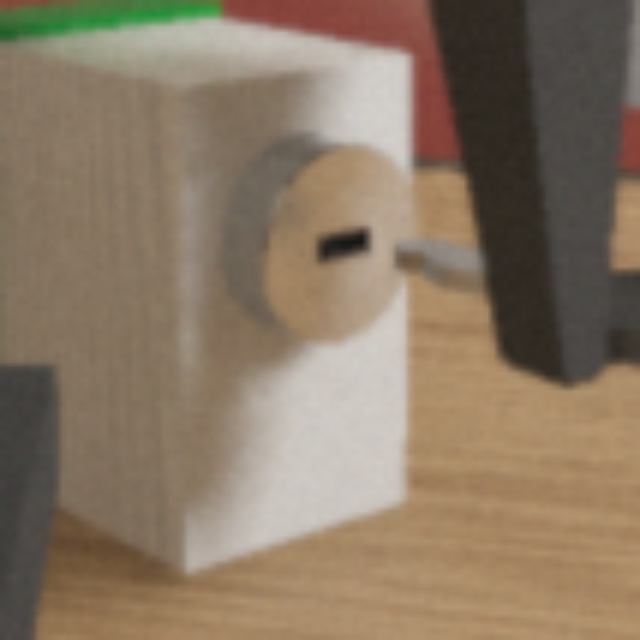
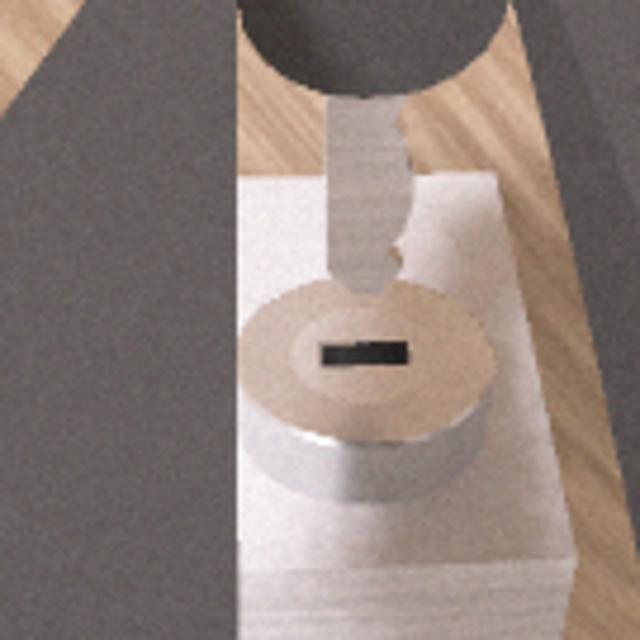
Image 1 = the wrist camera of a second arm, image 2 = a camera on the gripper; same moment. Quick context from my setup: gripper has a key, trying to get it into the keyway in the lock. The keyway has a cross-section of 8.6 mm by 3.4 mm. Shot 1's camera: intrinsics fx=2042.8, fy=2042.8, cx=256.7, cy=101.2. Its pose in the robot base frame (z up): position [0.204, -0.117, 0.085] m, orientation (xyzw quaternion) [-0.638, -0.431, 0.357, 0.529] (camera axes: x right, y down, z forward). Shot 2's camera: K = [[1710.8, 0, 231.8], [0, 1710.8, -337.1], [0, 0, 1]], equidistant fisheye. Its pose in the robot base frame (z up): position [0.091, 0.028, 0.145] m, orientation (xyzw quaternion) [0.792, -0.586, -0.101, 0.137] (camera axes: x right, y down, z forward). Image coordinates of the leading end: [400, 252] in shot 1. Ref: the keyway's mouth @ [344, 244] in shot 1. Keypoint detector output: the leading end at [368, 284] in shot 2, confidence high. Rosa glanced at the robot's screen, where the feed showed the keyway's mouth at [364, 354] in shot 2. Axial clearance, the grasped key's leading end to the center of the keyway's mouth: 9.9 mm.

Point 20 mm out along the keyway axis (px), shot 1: [461, 279]
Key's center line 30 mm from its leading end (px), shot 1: [598, 307]
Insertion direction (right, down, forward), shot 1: [-0.63, -0.14, 0.76]
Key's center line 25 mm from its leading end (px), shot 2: [372, 60]
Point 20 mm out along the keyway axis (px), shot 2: [372, 191]
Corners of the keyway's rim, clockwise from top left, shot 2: [318, 343], [407, 341], [410, 365], [320, 367]
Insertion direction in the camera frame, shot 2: [0.01, 0.94, 0.34]
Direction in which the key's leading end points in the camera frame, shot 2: [0.03, 0.94, 0.34]
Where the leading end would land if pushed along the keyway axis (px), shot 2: [364, 362]
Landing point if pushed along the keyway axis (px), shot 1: [344, 235]
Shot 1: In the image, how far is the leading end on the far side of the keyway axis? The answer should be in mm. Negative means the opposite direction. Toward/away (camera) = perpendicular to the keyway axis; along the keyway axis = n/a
0
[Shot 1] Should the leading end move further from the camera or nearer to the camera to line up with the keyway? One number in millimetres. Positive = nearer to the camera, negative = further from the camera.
0
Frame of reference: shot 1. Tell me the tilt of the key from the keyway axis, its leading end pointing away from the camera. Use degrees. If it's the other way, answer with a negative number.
-1
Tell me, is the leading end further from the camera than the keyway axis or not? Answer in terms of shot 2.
No
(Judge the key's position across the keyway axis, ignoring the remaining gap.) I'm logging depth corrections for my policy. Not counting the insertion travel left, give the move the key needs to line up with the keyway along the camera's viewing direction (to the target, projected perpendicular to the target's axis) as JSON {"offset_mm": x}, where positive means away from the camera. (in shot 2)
{"offset_mm": 1}
